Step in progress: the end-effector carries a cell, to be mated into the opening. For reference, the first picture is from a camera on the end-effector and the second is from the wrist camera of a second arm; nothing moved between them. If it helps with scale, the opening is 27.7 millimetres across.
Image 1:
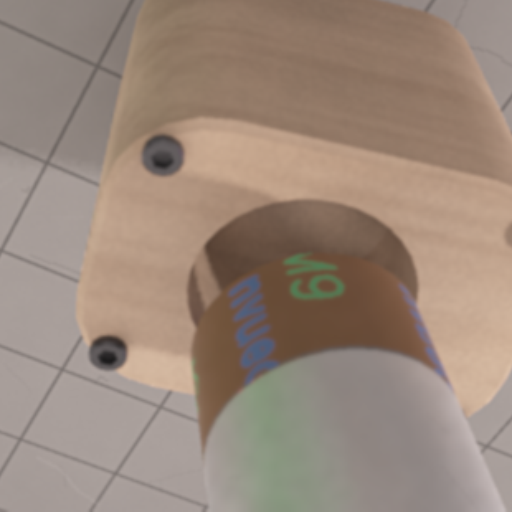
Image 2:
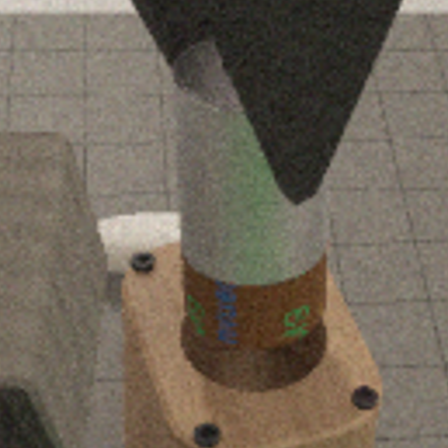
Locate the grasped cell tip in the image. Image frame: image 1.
[306, 345]
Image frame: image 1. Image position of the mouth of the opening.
[302, 295]
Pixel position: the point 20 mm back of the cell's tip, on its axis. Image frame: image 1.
[346, 493]
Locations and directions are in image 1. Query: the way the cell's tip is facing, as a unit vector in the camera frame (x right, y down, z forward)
[-0.12, -0.45, 0.88]
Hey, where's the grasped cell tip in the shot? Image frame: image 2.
[255, 303]
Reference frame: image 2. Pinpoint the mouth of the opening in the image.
[254, 334]
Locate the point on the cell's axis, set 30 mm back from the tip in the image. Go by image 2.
[252, 168]
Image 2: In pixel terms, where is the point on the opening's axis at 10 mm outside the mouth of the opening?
[257, 297]
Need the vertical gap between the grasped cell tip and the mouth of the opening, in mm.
8.9 mm
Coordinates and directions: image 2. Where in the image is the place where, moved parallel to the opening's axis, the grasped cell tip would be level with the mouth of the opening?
[253, 336]
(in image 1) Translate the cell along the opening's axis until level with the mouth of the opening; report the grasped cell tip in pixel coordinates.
[301, 293]
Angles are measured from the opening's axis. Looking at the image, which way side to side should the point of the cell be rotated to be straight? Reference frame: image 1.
Right
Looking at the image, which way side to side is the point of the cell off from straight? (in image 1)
Left
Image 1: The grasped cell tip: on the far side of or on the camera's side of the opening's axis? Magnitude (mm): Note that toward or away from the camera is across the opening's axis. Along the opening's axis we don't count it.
Camera's side, 0.3 mm
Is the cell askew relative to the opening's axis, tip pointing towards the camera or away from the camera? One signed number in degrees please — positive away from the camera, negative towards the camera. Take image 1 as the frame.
-0.8
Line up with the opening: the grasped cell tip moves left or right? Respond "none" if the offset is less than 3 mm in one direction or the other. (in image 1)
none
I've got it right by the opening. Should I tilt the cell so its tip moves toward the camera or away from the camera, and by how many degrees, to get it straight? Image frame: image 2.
Tip away from the camera, 5.8°
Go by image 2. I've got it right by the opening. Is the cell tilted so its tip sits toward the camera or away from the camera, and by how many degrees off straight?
Tip toward the camera, 5.8°
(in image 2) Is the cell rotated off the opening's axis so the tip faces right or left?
Right
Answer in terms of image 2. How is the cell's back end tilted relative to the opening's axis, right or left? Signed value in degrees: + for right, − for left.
-4.1
